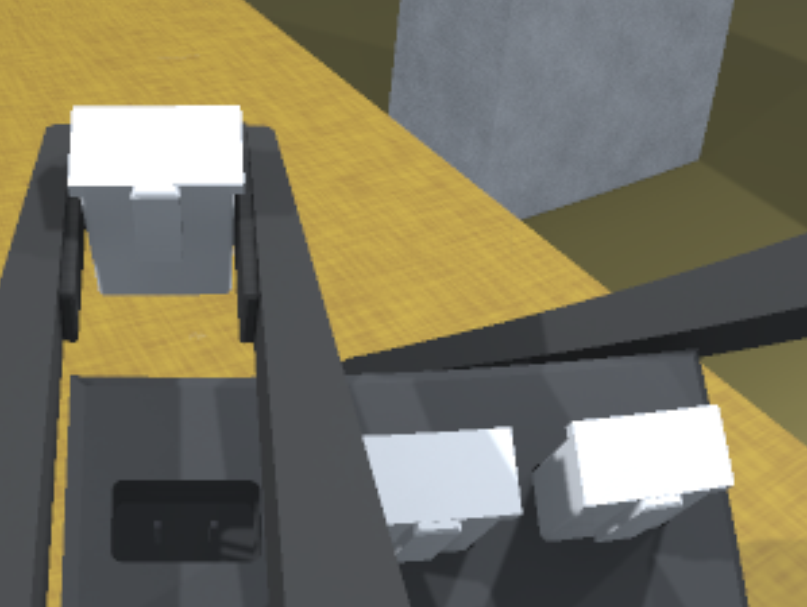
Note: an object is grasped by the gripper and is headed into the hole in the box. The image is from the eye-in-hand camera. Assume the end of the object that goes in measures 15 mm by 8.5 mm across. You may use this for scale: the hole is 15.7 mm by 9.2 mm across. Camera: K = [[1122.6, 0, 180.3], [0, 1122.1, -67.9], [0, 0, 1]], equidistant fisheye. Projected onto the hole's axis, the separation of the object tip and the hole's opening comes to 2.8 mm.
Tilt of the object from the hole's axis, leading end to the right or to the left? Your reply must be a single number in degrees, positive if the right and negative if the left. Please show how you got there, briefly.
Leading end at (165, 262)
20 mm back along its center line: (158, 175)
If it were straight, that would be at (166, 175)
The difference has a component of 8.3 px to the left
At about 10.02 px/mm, that's 8.3 / 10.02 = 0.8 mm
Its tail end leans asin(0.8 / 20) = 2° that way, so its leading end points to the right
Final answer: 2

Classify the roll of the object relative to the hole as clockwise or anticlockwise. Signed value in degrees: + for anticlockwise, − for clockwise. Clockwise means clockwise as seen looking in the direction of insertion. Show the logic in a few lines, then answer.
Across its leading end, its midline runs from (100, 263) to (230, 261)
Matched to the hole, that would run from (100, 263) to (230, 261)
So it's rolled about 0°
Final answer: 0

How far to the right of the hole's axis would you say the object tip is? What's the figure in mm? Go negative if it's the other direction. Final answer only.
-3.6

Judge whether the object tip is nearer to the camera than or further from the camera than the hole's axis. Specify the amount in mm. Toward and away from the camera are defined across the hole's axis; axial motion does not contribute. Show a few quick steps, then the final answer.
Leading end at (165, 262), hole at (186, 521)
Gap along the axis ≈ 2.8 mm
Pushed straight in, it lands at (165, 273)
Its miss has a component of 247.5 px further from the camera
Scale that way ≈ 8.31 px/mm
Offset = 247.5 / 8.31 = 29.8 mm
Final answer: Further, 29.8 mm
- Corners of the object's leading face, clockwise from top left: (101, 231), (229, 229), (231, 295), (98, 296)
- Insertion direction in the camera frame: [-0.02, 0.68, 0.73]
